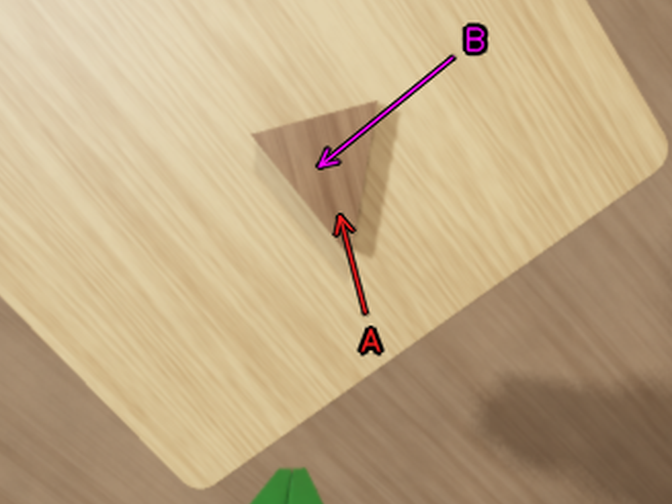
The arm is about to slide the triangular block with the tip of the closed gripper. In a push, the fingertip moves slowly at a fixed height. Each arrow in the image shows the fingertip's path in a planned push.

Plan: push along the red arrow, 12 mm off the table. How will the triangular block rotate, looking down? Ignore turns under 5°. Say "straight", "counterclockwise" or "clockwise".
straight
